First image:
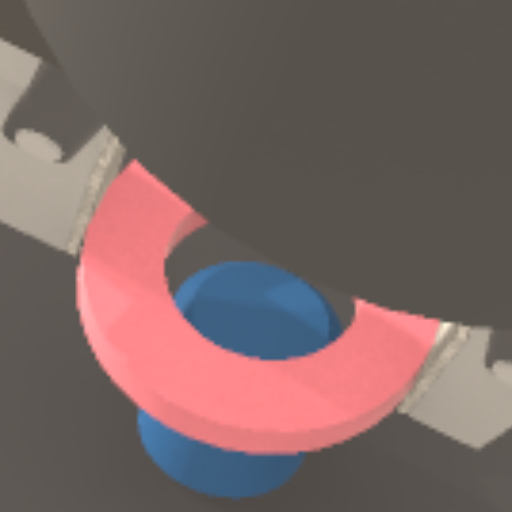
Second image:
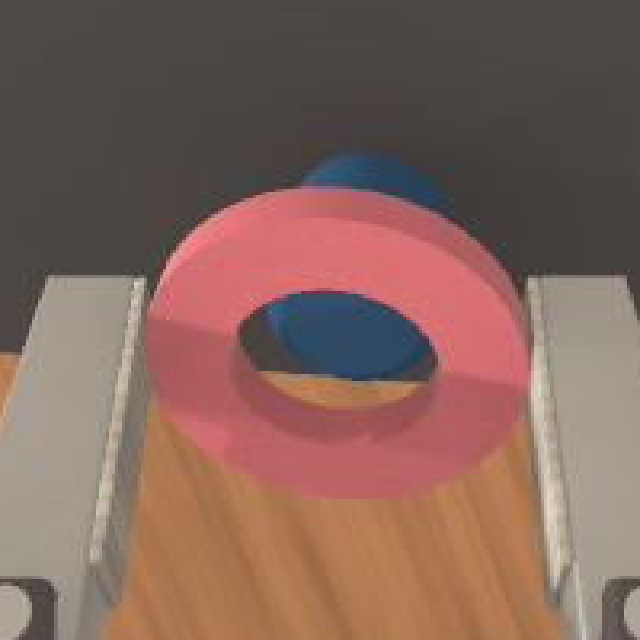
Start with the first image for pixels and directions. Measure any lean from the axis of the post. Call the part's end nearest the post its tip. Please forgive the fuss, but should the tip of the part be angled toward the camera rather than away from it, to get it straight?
Yes
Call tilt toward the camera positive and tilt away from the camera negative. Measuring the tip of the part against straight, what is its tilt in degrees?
-8.4°
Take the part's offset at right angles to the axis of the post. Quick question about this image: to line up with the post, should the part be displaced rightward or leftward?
It should be displaced rightward.
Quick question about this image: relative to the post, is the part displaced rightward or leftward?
It's displaced leftward.
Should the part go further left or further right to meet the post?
right
